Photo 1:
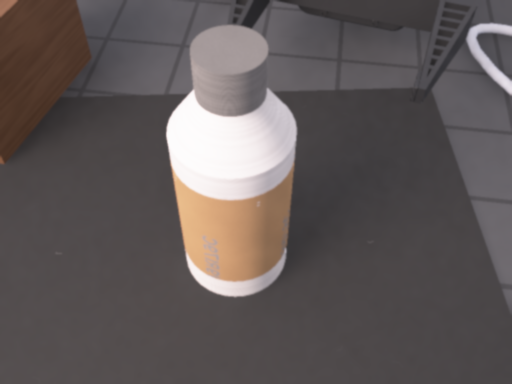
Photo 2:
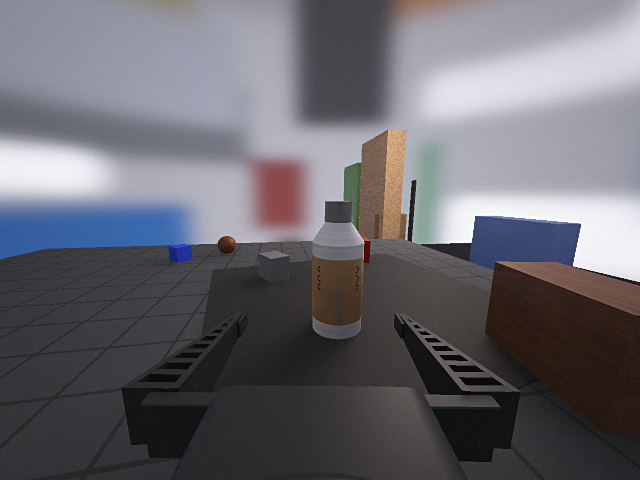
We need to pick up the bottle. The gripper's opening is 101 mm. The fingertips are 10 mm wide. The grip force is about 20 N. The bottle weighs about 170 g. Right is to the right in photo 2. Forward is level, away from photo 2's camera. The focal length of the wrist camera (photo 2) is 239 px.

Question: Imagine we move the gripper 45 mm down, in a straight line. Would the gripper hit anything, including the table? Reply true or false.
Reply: true
